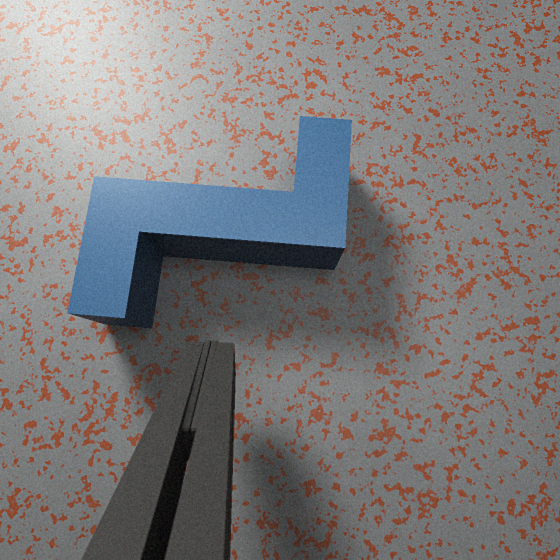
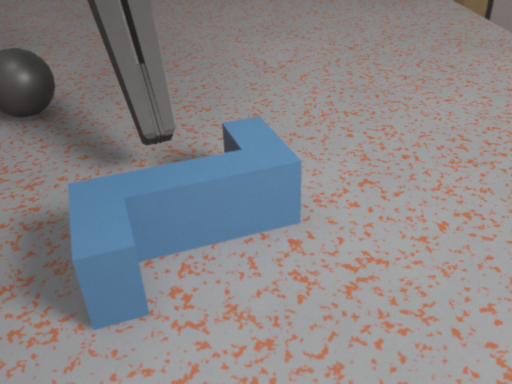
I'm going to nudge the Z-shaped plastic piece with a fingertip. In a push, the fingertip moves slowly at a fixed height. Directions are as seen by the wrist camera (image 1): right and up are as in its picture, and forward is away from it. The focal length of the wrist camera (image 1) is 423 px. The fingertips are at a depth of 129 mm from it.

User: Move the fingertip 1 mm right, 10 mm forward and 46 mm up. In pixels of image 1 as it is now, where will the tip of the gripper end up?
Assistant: (220, 208)

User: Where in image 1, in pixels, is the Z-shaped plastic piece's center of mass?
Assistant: (223, 226)

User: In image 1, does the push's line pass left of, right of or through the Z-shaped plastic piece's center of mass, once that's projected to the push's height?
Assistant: Through it

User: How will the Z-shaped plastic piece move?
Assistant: It slides along with almost no turn.

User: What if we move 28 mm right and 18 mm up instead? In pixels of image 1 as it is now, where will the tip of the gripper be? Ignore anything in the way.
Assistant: (303, 294)

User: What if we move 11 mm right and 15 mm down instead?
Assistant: (250, 402)
